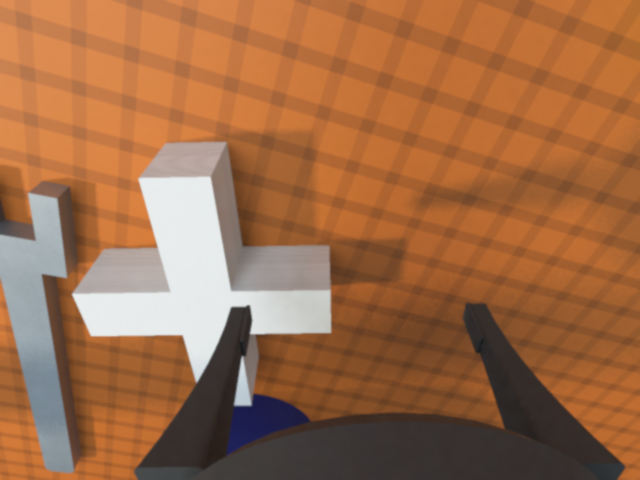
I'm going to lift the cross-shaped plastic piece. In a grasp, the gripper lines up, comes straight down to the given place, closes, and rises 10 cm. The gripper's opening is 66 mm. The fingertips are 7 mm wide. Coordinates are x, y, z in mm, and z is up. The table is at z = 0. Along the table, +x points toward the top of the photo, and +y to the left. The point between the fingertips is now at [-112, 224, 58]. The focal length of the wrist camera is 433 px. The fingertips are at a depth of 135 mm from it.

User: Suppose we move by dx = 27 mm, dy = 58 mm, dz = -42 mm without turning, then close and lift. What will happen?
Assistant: It's held firmly, and lifts cleanly.

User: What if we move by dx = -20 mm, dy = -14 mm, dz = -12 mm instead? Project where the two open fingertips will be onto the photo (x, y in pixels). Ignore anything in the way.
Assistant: [300, 330] and [484, 327]

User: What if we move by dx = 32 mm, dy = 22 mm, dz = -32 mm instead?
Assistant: [189, 173] and [389, 170]

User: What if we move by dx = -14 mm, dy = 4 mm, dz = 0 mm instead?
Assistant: [241, 342] and [442, 340]

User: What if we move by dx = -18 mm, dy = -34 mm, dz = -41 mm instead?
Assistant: [351, 274] and [511, 272]

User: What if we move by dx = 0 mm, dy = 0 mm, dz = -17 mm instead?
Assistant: [257, 278] and [450, 275]

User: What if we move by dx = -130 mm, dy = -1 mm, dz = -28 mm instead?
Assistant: [282, 453] and [405, 452]
